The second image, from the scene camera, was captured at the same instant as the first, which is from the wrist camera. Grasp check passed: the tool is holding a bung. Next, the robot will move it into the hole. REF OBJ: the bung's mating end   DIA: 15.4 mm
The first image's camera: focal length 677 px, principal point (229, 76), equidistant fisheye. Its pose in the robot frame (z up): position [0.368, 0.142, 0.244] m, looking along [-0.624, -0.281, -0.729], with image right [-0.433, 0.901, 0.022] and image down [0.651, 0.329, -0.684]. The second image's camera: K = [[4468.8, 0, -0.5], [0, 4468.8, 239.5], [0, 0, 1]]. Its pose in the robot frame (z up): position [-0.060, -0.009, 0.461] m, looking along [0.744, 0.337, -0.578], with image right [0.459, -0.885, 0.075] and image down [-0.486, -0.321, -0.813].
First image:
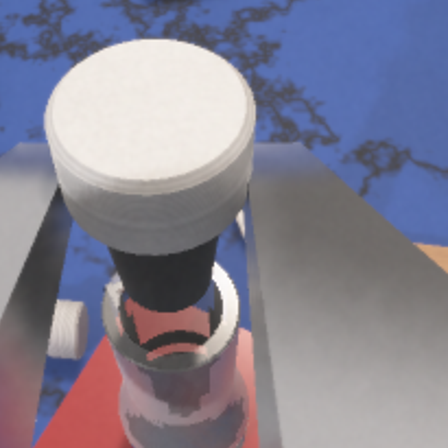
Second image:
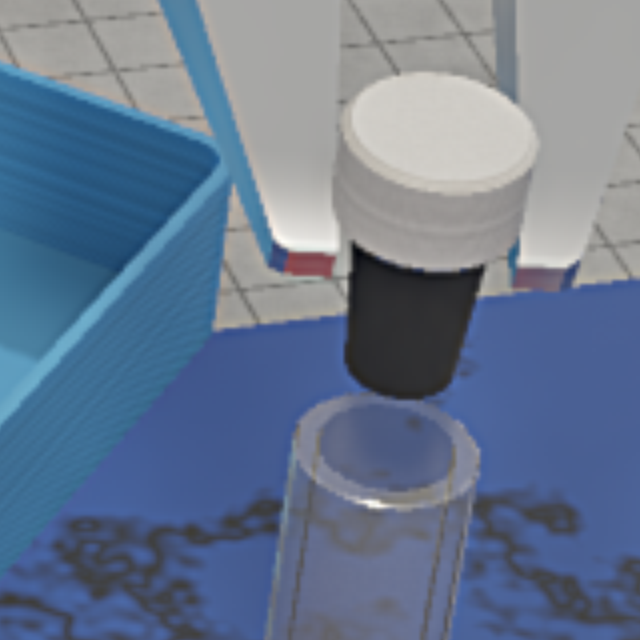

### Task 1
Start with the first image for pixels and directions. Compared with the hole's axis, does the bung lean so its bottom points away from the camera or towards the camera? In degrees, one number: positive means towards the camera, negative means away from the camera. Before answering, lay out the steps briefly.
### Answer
If it were straight, the bung would be seen about 27° from end-on
It's seen about 30° from end-on
Its tail end leans 30 - 27 = 3° away from the camera, so its bottom points towards the camera
=> +3
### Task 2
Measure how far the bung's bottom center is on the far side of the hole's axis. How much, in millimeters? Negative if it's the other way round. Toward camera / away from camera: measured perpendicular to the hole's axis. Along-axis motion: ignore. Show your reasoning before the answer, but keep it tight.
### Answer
The first image: bottom at (166, 272), hole at (170, 306)
The second image: bottom at (399, 364), hole at (386, 447)
Let g be the gap along the axis, d the offset away from the first image's camera, and s the offset to the right in the first image
s ≈ 0.0 mm
In the first image it looks 4.9 mm out along the axis: 0.41 g + 0.91 d = 4.9
In the second image it looks 9.6 mm out along the axis: 0.8 g - 0.58 d - 0.18 s = 9.6
Solving: g = 12.0 mm, d = 0.0 mm
=> 0.0
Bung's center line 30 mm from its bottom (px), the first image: (151, 129)
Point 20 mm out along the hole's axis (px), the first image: (162, 245)
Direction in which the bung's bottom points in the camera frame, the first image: [-0.02, 0.72, 0.69]
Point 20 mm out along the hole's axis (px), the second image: (408, 308)
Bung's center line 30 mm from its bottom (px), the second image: (435, 155)
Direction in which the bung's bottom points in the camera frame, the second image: [-0.08, 0.78, 0.62]
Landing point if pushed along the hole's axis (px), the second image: (386, 447)
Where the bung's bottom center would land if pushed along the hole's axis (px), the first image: (170, 306)
